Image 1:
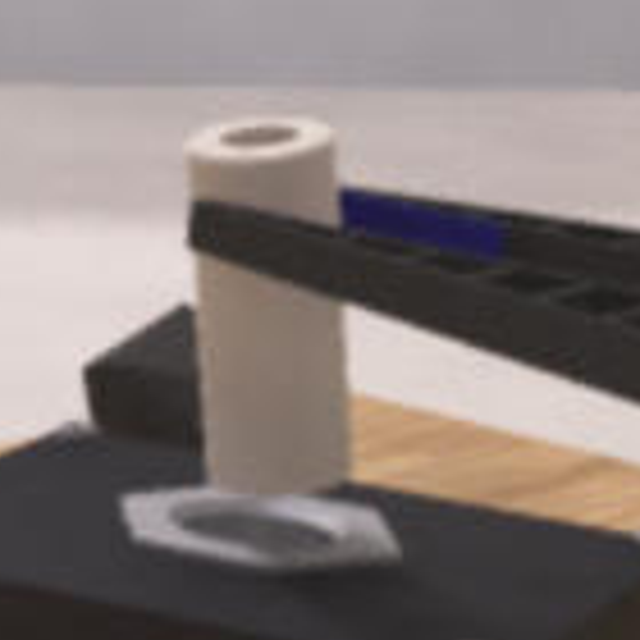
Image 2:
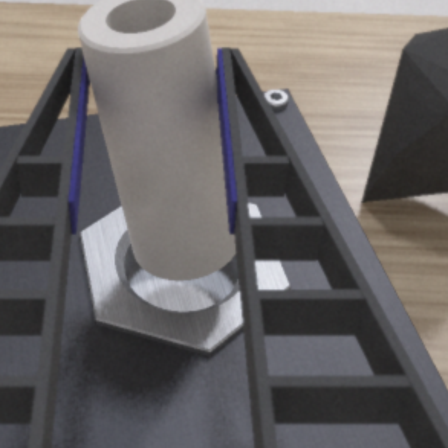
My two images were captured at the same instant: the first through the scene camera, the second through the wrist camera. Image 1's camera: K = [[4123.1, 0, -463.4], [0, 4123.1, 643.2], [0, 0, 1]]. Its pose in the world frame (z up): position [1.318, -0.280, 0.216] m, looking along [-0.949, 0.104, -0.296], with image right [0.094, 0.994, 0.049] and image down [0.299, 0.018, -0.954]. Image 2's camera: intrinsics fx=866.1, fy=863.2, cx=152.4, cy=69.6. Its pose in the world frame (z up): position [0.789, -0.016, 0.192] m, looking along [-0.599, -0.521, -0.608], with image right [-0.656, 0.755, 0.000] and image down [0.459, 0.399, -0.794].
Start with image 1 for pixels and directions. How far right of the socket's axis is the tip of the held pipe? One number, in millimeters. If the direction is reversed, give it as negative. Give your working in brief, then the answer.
Leading end at [280, 472], socket at [258, 522]
Gap along the axis ≈ 8.8 mm
Pushed straight in, it lands at [274, 525]
Its miss has a component of 16.0 px right
Scale that way ≈ 6.28 px/mm
Offset = 16.0 / 6.28 = 2.5 mm
Final answer: 2.5
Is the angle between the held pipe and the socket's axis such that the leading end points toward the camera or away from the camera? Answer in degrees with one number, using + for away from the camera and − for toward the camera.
6
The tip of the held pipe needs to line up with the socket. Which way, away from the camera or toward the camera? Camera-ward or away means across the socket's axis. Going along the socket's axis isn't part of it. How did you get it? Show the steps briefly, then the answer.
Image 1: leading end at [280, 472], socket at [258, 522]
Image 2: leading end at [186, 239], socket at [182, 257]
Let g be the gap along the axis, d the offset away from image 1's camera, and s the offset to the right in image 1
s ≈ 2.6 mm
In image 1 it looks 8.3 mm out along the axis: 0.97 g + 0.26 d = 8.3
In image 2 it looks 0.8 mm across the axis (right is positive): 0.82 d + 0.58 s = 0.8
Solving: g = 8.8 mm, d = -0.9 mm
Final answer: Away
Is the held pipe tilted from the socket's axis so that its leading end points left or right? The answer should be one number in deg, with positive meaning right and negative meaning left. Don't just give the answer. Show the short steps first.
Leading end at [280, 472]
50 mm back along its center line: [261, 172]
If it were straight, that would be at [312, 165]
The difference has a component of 49.7 px left
At about 6.47 px/mm, that's 49.7 / 6.47 = 7.7 mm
Its back end leans asin(7.7 / 50) = 9° that way, so its leading end points right
Final answer: 9
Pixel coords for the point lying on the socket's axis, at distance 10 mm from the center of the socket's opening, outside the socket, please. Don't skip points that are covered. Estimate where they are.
[265, 462]
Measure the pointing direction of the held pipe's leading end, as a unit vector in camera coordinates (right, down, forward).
[0.12, 0.93, 0.36]
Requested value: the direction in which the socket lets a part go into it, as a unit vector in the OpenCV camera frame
[-0.05, 0.95, 0.30]
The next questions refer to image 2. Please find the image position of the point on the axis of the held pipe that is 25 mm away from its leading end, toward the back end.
[167, 148]
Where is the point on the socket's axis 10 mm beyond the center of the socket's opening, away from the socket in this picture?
[183, 226]
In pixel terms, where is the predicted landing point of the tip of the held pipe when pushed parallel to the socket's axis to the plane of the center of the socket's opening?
[185, 266]
